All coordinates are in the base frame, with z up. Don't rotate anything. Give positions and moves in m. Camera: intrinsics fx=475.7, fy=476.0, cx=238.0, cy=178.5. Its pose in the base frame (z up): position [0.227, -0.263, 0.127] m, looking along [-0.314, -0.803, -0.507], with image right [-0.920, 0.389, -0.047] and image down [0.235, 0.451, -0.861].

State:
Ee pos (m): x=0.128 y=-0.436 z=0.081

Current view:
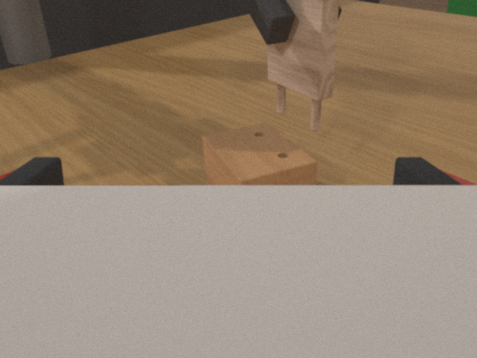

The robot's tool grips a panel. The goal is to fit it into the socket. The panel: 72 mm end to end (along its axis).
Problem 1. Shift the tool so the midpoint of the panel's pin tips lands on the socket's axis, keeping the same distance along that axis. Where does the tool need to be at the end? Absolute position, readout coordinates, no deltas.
x=0.142 y=-0.435 z=0.081
